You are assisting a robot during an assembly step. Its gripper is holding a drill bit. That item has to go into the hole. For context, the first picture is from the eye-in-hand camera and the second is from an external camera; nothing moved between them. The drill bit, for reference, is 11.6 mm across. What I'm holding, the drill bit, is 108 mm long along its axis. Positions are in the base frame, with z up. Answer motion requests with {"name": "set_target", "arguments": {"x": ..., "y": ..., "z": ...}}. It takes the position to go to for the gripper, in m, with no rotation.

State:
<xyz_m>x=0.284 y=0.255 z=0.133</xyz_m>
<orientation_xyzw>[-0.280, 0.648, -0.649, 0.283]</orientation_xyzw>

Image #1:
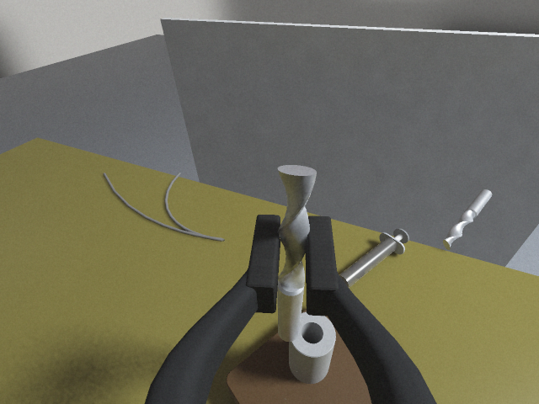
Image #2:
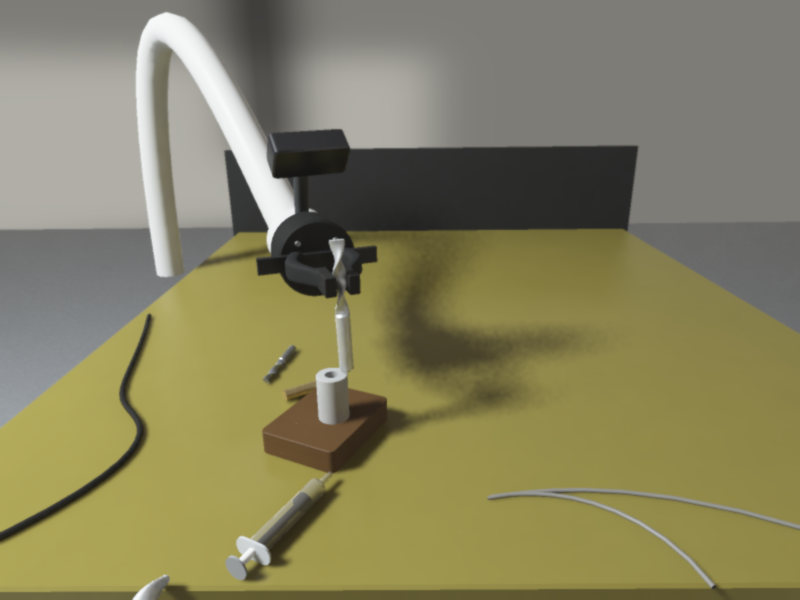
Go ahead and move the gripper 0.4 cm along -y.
{"name": "set_target", "arguments": {"x": 0.284, "y": 0.251, "z": 0.133}}
